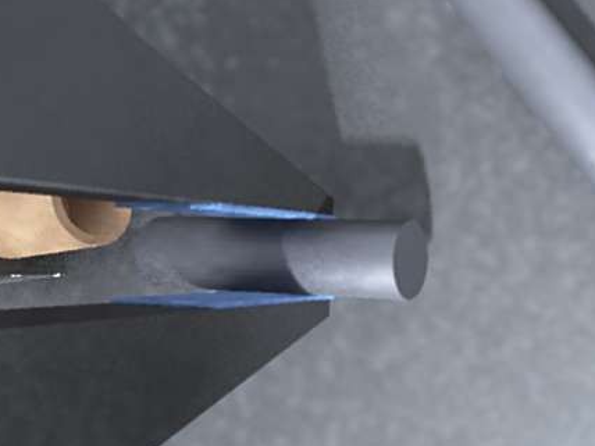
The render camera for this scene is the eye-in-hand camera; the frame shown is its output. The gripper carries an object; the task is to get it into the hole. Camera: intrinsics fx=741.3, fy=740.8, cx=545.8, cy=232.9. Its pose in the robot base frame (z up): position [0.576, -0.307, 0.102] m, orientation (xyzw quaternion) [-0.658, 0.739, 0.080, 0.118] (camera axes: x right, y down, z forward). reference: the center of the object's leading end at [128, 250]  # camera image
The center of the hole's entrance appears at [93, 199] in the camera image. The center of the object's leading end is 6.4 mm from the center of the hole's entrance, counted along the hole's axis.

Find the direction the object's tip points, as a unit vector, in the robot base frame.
[0.14, 0.99, 0.01]
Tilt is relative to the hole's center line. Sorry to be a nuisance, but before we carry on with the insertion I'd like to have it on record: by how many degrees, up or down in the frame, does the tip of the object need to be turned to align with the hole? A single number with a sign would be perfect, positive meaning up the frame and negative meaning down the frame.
-8°
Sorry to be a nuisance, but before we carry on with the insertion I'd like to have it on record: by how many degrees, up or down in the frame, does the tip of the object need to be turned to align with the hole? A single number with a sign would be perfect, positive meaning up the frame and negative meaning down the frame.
-8°
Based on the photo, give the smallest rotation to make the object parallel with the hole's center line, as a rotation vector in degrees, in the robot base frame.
[-1, 0, 8]
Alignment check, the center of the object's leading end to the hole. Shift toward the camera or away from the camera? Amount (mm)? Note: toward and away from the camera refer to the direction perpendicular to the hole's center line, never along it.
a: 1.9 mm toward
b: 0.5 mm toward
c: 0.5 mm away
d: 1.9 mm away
d
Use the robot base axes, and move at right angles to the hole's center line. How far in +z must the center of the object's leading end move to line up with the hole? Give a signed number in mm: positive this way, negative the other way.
-0.3
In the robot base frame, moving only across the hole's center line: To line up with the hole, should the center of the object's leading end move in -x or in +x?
+x
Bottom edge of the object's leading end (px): [129, 260]
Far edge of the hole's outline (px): [122, 196]
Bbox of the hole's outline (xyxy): [61, 164, 123, 235]
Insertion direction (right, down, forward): [-0.95, 0.12, 0.27]
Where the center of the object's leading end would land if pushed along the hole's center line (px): [95, 255]
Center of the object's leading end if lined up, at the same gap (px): [126, 194]
